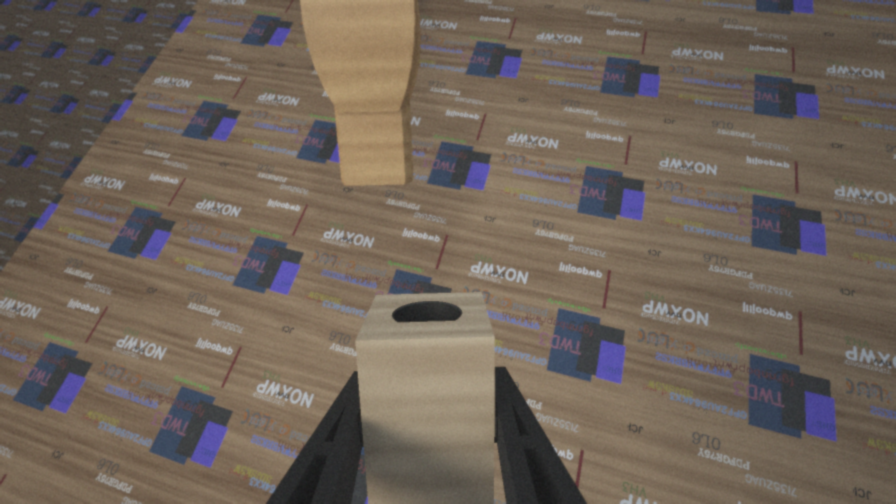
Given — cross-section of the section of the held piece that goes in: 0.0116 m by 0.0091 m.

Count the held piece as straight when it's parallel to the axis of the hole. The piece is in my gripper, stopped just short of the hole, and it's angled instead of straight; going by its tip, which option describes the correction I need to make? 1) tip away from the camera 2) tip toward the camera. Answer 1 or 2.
2
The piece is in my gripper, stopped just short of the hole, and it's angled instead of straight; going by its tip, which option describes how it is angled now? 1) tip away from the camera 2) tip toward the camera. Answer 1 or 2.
1
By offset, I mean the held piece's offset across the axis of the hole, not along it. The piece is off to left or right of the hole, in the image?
Left
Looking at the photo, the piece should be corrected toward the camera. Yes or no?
No
